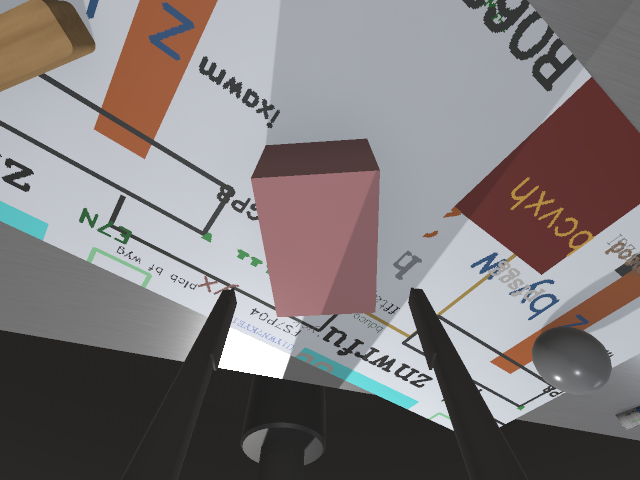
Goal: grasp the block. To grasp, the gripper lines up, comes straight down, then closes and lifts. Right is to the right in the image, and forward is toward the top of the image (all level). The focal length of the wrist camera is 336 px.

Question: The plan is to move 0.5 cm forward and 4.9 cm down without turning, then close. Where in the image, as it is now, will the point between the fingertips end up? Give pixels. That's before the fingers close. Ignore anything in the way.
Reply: [321, 231]

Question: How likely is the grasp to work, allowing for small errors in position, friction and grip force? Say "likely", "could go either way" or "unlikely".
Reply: likely

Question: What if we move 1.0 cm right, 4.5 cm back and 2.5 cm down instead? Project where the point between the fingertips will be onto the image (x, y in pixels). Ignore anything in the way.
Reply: [338, 322]

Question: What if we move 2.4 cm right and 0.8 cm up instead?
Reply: [376, 307]
